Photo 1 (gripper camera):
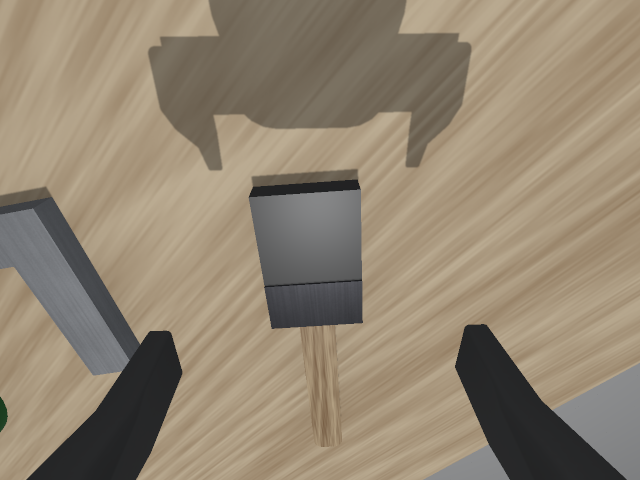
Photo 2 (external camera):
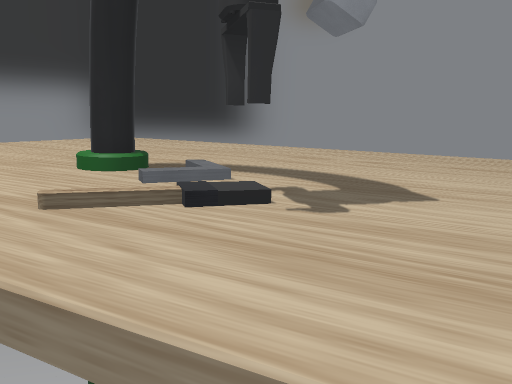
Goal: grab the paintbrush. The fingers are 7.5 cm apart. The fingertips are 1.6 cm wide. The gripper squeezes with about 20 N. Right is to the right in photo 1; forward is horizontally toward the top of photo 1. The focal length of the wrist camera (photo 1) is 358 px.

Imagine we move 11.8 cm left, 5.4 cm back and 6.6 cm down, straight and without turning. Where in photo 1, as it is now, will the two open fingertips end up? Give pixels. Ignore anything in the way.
(3, 331) and (155, 328)

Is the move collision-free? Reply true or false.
true

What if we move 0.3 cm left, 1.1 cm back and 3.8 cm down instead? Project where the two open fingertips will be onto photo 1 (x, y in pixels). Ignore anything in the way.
(208, 296) and (409, 292)

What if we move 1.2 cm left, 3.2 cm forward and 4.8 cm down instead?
(170, 177) and (391, 173)

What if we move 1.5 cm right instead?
(234, 353) and (516, 347)

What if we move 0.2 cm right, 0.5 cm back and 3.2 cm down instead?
(215, 295) and (430, 290)
